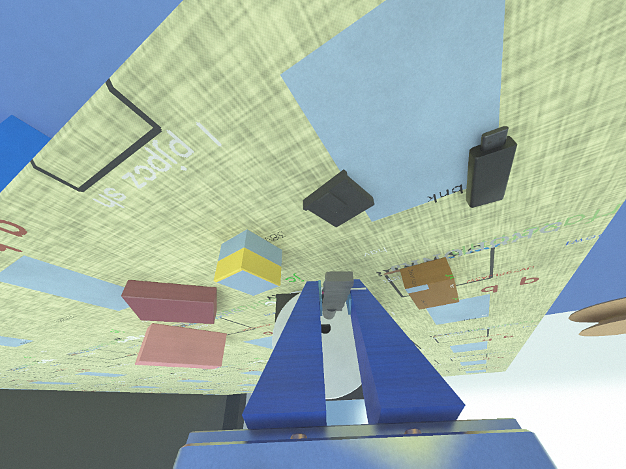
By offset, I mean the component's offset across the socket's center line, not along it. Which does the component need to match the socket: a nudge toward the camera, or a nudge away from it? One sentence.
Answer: It needs a nudge toward the camera.
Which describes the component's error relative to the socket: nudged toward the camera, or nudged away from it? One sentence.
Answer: It's nudged away from the camera.
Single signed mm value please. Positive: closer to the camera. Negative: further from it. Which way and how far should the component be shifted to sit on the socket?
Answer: 3
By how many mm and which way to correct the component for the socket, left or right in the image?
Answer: 1 mm left
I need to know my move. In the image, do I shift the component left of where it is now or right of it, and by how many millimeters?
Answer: Left of it, 1 mm
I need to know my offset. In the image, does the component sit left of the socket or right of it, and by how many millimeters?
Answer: Right of it, 1 mm
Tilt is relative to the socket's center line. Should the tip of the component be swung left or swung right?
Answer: It should be swung right.
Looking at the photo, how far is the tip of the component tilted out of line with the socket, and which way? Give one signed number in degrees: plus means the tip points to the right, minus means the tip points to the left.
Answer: -3.0°
